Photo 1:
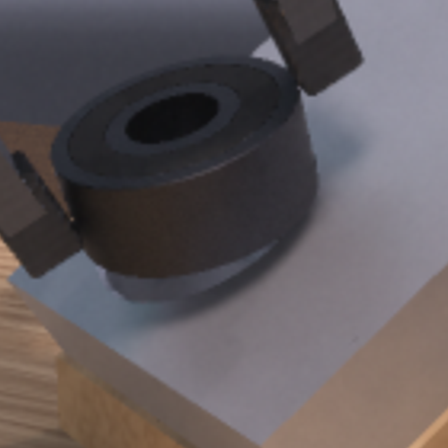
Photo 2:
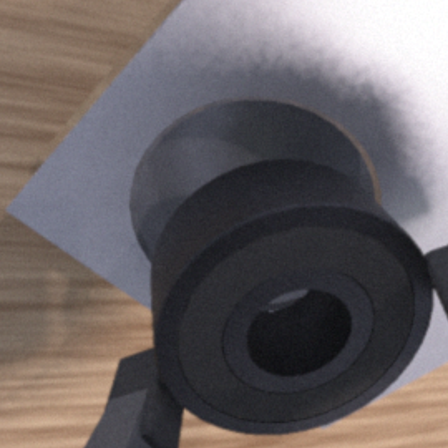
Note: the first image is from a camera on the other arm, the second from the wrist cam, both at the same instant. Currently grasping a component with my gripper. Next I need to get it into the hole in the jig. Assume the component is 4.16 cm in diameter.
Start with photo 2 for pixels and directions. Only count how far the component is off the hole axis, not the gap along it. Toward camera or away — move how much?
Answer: 7.1 mm toward the camera.
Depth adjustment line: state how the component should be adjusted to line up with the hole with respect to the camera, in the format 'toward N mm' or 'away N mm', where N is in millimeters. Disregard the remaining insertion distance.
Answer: toward 7.1 mm
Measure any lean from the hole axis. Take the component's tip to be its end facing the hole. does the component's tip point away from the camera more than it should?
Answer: yes
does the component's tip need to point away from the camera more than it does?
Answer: no
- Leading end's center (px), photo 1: [197, 204]
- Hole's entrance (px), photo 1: [203, 213]
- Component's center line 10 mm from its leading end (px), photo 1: [182, 152]
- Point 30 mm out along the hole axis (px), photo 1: [119, 76]
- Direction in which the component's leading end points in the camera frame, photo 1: [0.27, 0.72, 0.64]
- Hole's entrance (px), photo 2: [254, 218]
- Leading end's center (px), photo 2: [272, 274]
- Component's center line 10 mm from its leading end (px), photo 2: [288, 308]
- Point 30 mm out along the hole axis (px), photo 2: [253, 345]
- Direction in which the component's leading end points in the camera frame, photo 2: [-0.19, -0.46, 0.87]
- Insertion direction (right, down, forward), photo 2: [0.03, -0.56, 0.83]
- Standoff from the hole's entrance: 6.7 mm
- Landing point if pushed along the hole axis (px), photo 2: [271, 251]
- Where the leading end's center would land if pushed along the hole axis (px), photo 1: [214, 233]
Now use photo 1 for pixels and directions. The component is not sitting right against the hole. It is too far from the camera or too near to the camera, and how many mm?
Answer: Too near to the camera, by 7.7 mm.
